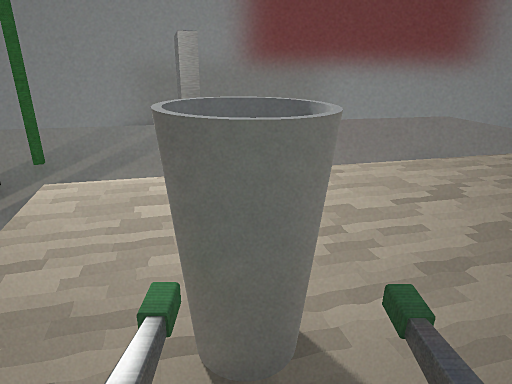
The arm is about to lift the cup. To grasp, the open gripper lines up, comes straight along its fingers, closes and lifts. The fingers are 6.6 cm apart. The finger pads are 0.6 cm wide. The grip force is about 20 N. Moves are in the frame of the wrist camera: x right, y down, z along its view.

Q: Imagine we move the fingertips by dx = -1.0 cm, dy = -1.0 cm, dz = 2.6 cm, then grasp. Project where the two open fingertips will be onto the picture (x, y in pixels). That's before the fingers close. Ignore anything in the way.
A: (170, 249) and (334, 250)

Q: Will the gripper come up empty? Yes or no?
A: No
